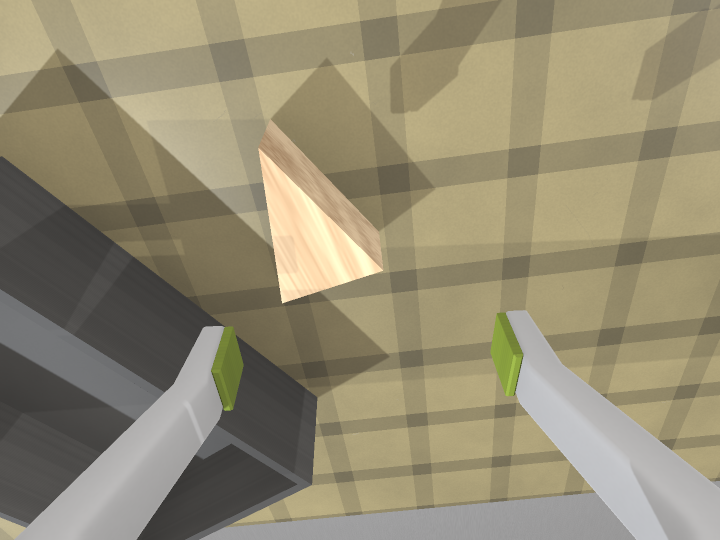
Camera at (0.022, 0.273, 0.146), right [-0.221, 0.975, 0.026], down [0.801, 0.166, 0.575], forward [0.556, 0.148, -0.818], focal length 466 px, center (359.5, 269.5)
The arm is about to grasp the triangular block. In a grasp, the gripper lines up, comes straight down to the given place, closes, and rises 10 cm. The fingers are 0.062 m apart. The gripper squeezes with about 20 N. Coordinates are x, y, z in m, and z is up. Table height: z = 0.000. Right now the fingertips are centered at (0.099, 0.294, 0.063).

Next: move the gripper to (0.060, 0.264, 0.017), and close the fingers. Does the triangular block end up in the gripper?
No

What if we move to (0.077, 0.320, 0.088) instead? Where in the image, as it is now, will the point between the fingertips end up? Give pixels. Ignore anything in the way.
(532, 370)

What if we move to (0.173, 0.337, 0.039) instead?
(426, 451)

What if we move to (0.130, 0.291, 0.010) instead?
(332, 299)

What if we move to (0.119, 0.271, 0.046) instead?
(268, 337)

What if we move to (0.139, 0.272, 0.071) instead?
(254, 455)

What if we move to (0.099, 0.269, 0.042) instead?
(272, 273)

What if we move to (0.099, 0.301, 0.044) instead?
(387, 296)
